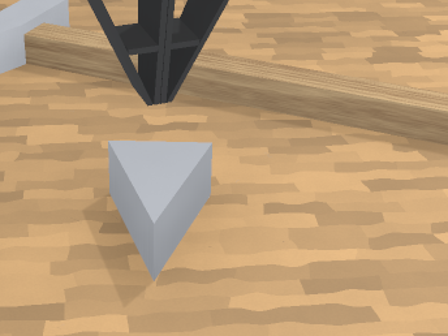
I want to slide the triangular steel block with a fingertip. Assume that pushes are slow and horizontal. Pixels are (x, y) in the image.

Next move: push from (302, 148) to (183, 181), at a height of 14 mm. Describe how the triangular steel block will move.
It slides, and turns counterclockwise by about 25° (seen from above).
